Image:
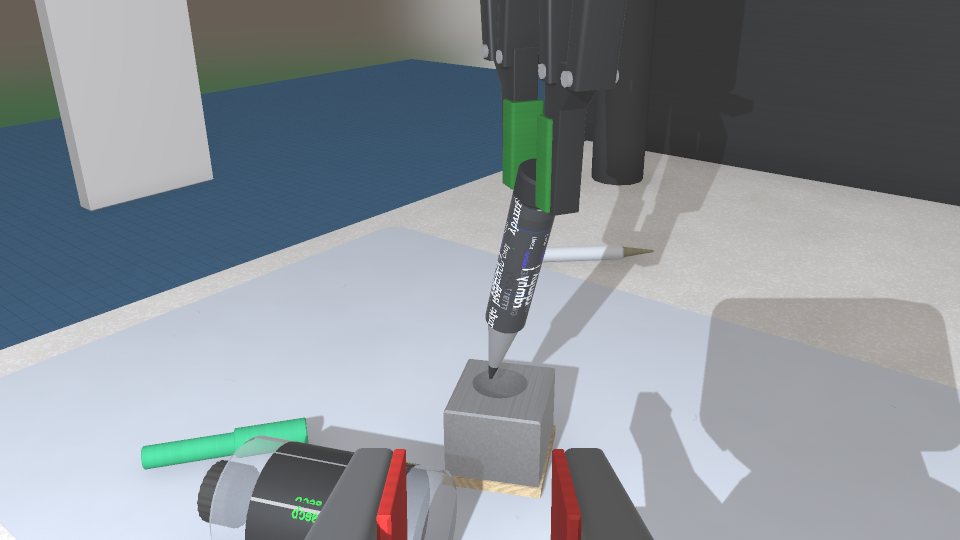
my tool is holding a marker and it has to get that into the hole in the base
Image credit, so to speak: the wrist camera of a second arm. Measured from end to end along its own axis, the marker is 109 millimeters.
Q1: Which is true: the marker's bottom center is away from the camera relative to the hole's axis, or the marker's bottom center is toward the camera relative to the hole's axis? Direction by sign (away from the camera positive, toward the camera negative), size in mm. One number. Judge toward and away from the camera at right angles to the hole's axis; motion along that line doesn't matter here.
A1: -1.8
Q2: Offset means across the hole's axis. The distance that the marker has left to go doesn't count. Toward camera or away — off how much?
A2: 1.8 mm toward the camera.
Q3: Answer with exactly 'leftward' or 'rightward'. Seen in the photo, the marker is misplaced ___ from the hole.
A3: leftward
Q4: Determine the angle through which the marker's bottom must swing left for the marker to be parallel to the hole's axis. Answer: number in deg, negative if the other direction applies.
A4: -9
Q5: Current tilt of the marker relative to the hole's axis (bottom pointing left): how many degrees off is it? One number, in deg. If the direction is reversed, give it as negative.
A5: 9
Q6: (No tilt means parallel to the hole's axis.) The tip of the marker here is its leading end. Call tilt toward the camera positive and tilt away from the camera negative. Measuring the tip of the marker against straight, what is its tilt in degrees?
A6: -18°
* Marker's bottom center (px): (490, 377)
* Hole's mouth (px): (500, 383)
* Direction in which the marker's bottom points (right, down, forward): [-0.15, 0.74, 0.65]
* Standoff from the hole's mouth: 3.8 mm
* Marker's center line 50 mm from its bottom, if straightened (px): (490, 271)
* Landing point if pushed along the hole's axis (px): (490, 385)
